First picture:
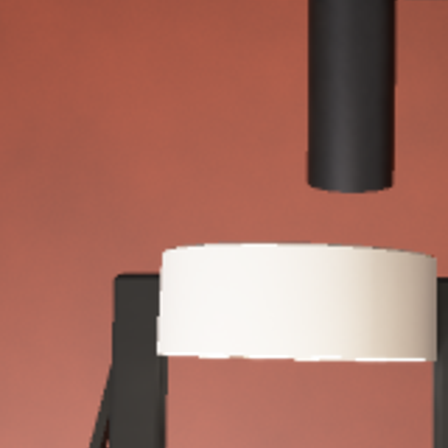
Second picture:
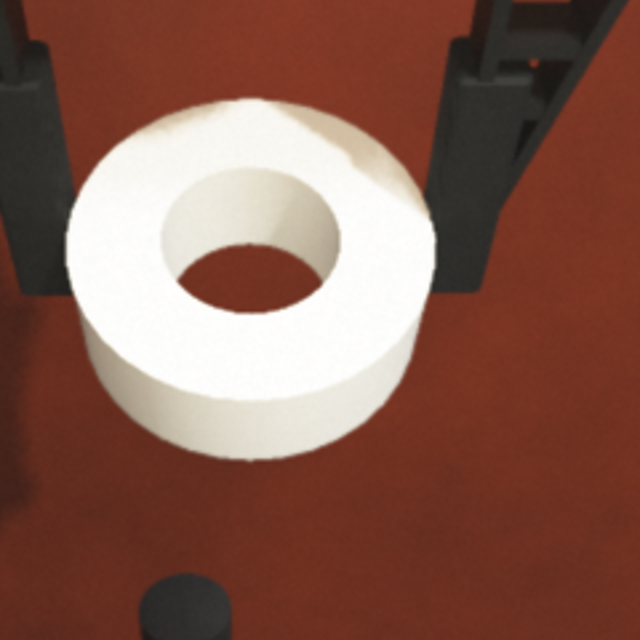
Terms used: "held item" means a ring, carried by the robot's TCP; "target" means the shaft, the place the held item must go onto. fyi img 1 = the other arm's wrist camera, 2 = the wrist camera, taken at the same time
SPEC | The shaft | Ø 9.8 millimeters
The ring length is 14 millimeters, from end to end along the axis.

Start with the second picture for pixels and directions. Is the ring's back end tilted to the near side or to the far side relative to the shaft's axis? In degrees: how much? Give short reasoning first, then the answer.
If it were straight, the ring would be seen about 55° from end-on
It's seen about 33° from end-on
Its back end leans 55 - 33 = 22° to the near side, so its leading end points to the far side
Answer: Near side, 22°

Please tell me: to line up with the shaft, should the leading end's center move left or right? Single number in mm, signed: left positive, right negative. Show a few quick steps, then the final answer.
Leading end at [249, 310], shaft at [185, 608]
Gap along the axis ≈ 17.5 mm
Pushed straight on, it lands at [249, 425]
Its miss has a component of 69.3 px right
Scale that way ≈ 8.66 px/mm
Offset = 69.3 / 8.66 = 8.0 mm
Answer: 8.0

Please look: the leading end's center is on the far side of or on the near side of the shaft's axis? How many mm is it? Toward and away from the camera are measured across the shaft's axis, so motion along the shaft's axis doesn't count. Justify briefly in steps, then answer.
The second picture: leading end at [249, 310], shaft at [185, 608]
The first picture: leading end at [300, 256], shaft at [350, 182]
Let g be the gap along the axis, d the offset away from the second picture's camera, and s the offset to the right in the second picture
s ≈ 8.0 mm
In the second picture it looks 33.3 mm out along the axis: 0.64 g + 0.77 d - 0.04 s = 33.3
In the first picture it looks 10.4 mm out along the axis: 0.97 g - 0.23 d - 0.01 s = 10.4
Solving: g = 17.7 mm, d = 29.0 mm
Answer: Far side, 29.0 mm
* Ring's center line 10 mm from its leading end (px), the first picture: [298, 329]
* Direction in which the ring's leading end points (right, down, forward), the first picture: [0.02, -0.97, 0.23]
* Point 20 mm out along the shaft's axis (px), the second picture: [176, 470]
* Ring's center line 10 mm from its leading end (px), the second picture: [250, 259]
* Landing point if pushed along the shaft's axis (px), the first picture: [300, 133]

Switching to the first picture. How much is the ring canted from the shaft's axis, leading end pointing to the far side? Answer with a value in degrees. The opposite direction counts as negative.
22

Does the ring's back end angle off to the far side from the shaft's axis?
No
